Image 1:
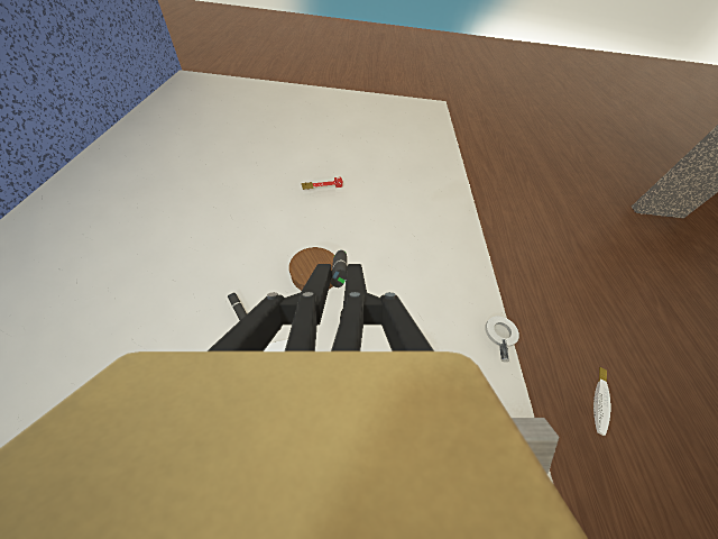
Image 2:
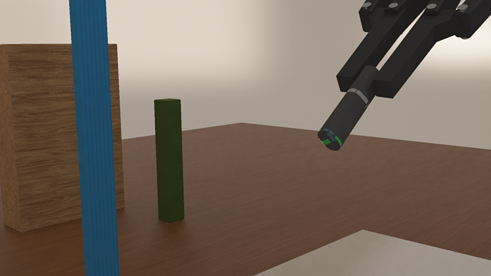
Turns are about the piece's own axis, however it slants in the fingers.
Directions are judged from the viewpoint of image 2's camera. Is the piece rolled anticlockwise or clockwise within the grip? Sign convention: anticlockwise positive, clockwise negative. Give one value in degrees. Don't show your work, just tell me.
30
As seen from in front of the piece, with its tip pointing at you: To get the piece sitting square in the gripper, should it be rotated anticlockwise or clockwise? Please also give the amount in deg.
Clockwise, 30 deg
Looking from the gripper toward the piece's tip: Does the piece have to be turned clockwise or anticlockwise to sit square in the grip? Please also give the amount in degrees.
Anticlockwise, 30 deg
